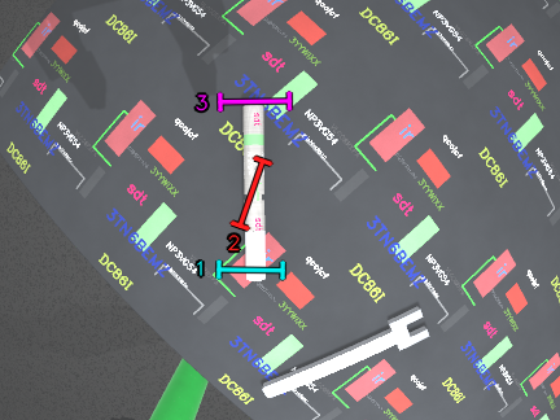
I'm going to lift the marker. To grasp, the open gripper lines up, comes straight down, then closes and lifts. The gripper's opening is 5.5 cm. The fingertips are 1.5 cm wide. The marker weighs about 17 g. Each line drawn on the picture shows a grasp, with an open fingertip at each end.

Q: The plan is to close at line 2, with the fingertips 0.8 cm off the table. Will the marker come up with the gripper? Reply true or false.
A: false
